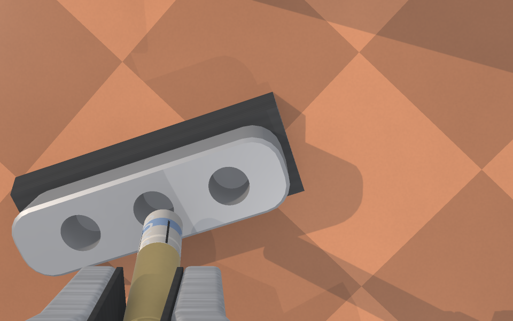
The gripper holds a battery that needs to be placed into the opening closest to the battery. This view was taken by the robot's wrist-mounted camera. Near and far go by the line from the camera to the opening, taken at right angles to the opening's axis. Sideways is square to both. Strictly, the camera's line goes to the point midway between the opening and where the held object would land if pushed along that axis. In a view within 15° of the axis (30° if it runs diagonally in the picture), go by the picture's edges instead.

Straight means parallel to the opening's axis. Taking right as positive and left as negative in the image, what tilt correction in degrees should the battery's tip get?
6.9°

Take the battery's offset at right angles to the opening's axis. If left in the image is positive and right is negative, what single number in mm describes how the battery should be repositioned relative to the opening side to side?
+4.2 mm

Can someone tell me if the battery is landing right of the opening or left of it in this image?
It's landing right of it.
